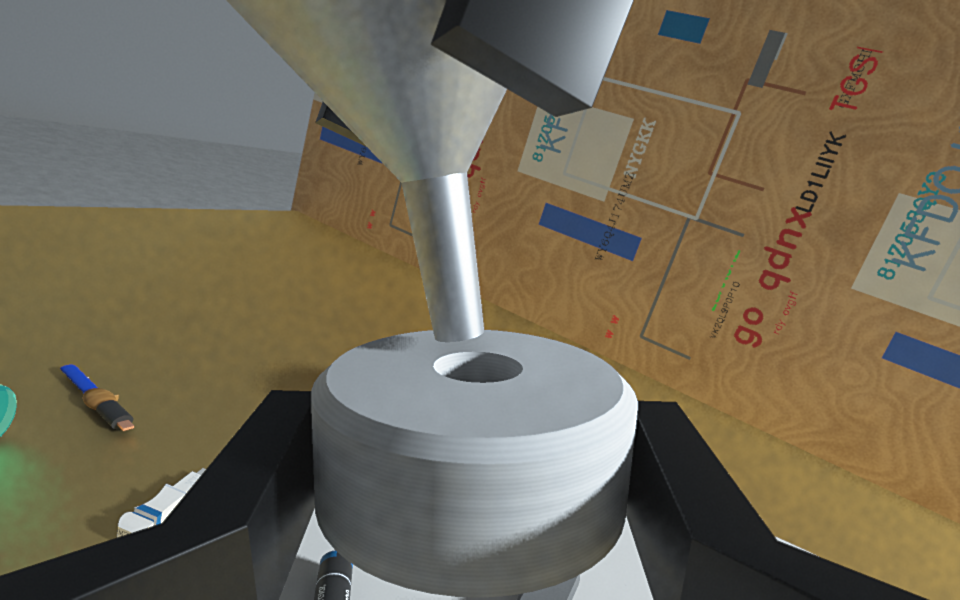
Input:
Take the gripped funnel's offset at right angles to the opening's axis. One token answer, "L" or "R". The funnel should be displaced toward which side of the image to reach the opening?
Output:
R
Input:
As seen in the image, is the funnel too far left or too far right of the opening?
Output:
Too far left
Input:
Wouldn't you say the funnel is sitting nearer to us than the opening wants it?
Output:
No
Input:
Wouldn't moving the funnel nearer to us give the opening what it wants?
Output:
Yes
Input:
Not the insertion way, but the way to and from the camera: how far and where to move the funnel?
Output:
7.3 mm closer to the camera
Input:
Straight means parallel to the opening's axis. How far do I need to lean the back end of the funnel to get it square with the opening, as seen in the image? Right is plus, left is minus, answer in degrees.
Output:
11°
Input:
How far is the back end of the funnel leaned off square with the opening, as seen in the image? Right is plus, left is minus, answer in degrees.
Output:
-11°
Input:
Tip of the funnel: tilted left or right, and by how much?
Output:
Right by 11°
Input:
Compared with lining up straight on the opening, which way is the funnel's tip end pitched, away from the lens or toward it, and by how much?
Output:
Toward the lens, 2°
